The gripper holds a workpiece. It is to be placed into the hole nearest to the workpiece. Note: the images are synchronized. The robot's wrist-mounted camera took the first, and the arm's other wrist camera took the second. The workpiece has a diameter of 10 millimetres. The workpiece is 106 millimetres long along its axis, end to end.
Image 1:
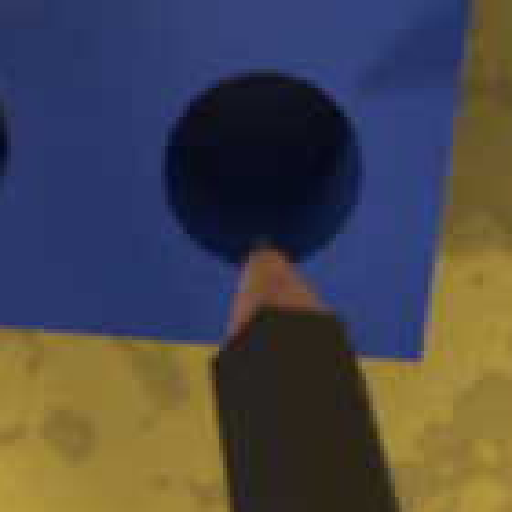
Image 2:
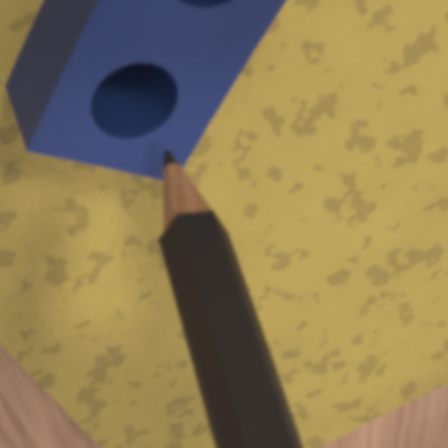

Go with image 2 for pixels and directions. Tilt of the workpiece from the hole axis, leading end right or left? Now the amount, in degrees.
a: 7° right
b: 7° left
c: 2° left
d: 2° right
a
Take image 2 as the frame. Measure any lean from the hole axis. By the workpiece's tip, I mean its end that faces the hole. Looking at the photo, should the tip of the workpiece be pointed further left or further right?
It should be pointed further left.
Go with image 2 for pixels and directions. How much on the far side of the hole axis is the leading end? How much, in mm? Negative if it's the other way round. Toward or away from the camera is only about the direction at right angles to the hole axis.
-0.2
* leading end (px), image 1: (260, 240)
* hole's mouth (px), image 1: (263, 172)
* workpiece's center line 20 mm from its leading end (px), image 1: (287, 370)
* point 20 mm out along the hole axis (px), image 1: (268, 255)
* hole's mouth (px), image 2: (134, 101)
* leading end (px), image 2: (167, 152)
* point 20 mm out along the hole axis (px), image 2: (169, 164)
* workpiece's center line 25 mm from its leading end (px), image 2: (200, 258)
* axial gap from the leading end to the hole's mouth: 17.3 mm
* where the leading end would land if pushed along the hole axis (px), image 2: (137, 99)
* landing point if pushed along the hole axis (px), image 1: (256, 169)
